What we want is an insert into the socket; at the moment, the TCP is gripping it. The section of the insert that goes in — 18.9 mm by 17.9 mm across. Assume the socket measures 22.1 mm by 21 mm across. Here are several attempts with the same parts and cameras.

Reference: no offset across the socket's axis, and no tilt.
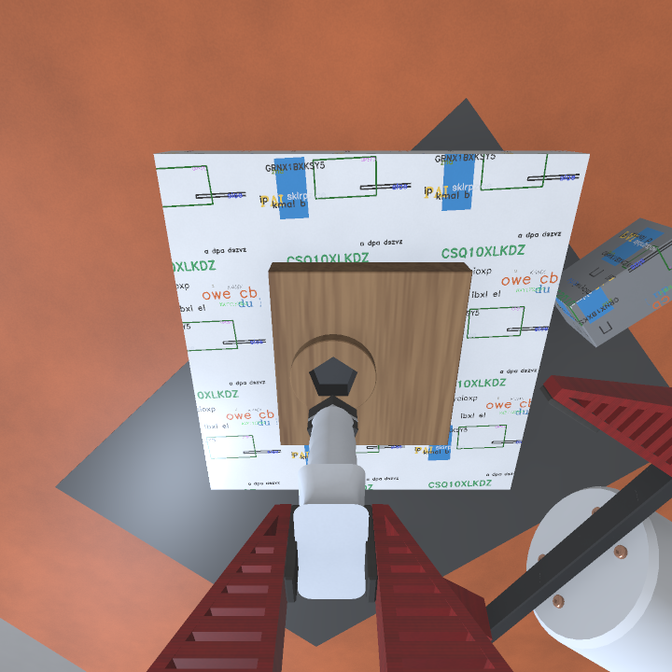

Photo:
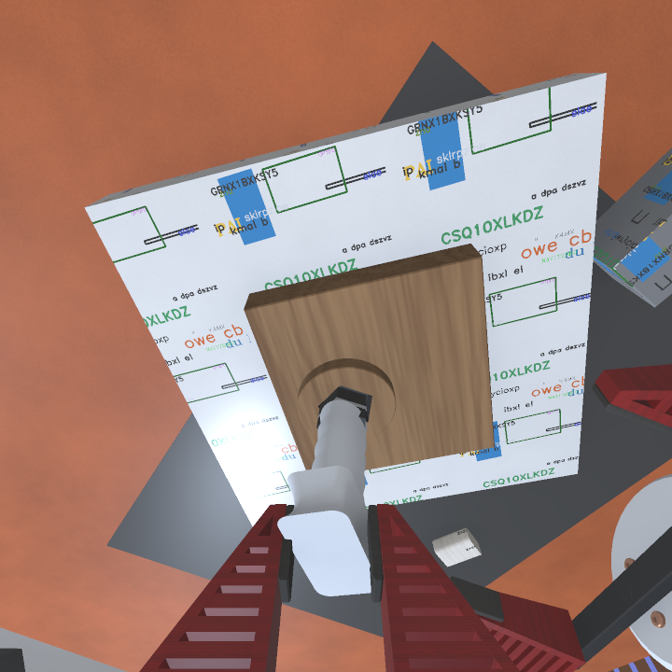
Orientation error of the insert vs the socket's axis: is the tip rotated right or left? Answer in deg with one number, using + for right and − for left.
6
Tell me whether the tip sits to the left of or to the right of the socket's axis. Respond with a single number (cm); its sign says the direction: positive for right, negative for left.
-0.05
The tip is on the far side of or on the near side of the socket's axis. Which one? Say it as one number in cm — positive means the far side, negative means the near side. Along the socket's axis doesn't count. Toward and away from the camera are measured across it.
-0.25
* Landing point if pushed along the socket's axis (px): x=345, y=403
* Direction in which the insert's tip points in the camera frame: [0.08, -0.52, 0.85]

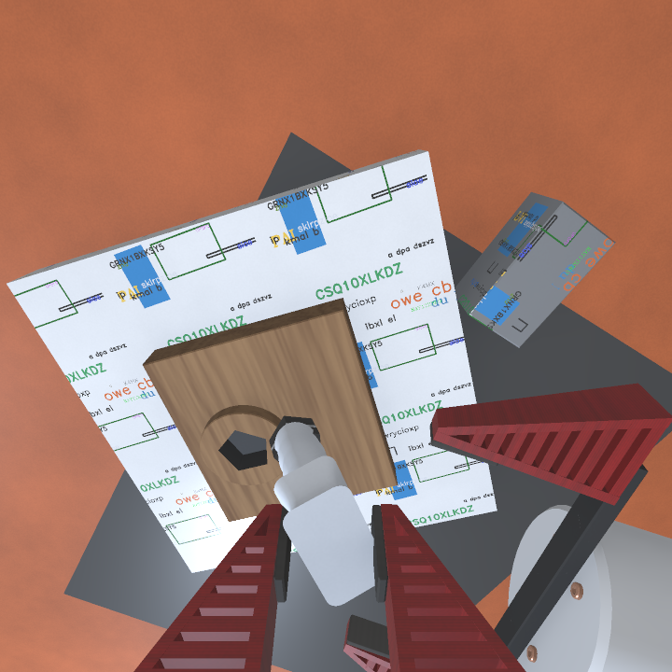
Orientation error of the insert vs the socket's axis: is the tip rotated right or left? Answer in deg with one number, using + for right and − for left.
-15
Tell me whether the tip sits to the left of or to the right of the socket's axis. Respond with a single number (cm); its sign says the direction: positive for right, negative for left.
1.79
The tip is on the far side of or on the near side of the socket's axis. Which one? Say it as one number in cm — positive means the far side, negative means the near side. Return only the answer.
-2.03
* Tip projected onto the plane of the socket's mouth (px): x=295, y=422
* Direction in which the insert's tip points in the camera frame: [-0.29, -0.28, 0.92]

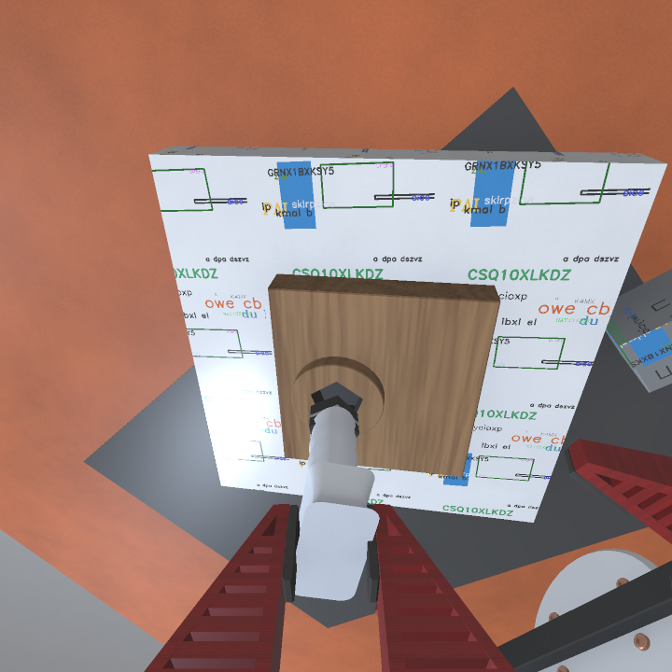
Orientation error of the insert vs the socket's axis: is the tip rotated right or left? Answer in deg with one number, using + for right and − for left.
-7
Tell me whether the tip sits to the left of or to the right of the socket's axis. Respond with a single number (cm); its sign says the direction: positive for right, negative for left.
-0.05
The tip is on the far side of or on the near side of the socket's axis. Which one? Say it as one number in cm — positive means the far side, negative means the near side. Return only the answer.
-0.22
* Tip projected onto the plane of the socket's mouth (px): x=336, y=399
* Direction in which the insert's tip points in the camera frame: [0.00, -0.44, 0.90]

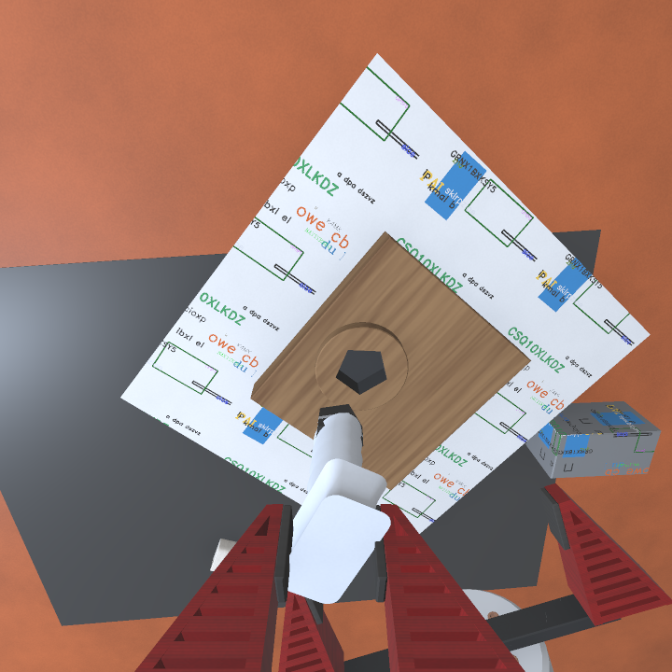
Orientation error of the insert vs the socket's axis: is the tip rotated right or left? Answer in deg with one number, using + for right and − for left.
5
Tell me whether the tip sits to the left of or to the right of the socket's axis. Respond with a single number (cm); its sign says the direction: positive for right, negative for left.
-1.30
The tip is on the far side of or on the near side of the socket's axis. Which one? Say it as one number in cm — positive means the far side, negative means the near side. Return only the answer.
1.33
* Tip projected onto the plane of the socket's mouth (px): x=336, y=402
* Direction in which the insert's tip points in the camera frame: [0.03, -0.38, 0.93]

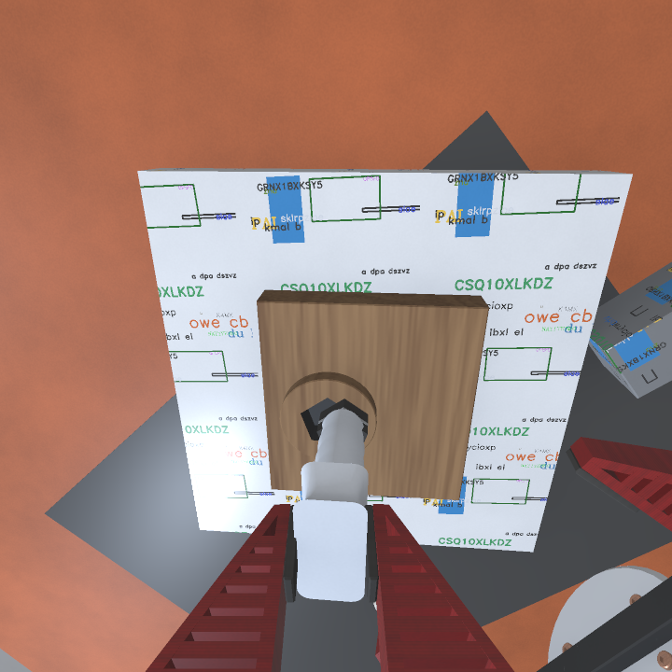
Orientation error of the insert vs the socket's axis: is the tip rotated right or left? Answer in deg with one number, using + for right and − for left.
0
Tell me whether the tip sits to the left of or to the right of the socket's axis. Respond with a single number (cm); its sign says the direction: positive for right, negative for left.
0.64
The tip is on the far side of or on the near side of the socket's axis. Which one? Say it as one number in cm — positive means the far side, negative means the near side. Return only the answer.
-0.29
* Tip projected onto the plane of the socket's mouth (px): x=344, y=418
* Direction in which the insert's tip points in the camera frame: [0.08, -0.41, 0.91]

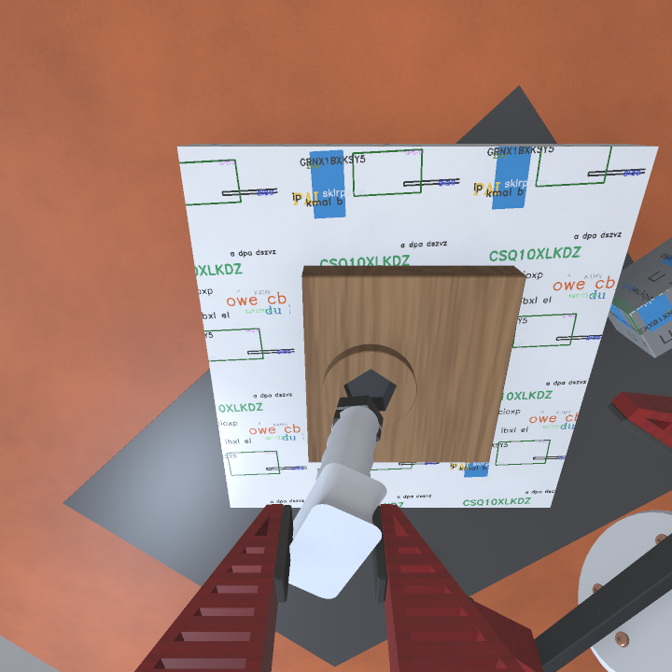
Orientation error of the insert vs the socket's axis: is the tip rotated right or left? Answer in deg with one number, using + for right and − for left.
11
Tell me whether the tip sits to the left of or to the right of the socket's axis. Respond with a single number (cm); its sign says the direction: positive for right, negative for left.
-0.53
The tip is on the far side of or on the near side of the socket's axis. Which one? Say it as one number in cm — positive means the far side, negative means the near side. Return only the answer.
0.10
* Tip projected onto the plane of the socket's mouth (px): x=357, y=395
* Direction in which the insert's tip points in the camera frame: [0.19, -0.47, 0.86]

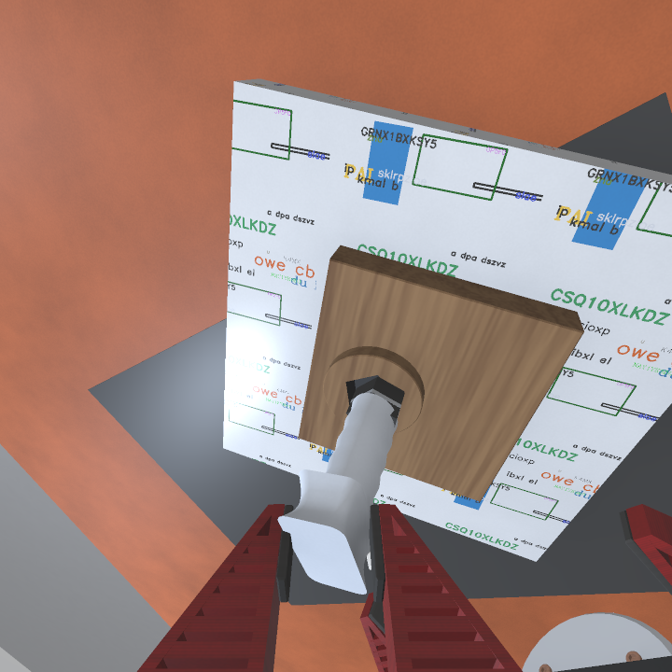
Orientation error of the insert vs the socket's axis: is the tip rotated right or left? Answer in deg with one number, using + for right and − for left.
2
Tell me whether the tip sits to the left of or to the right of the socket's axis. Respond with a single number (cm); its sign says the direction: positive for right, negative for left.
0.36
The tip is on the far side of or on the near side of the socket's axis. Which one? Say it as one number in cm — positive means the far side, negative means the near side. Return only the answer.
-0.45
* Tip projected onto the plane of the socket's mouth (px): x=382, y=392
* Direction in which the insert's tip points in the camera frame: [0.33, -0.62, 0.71]
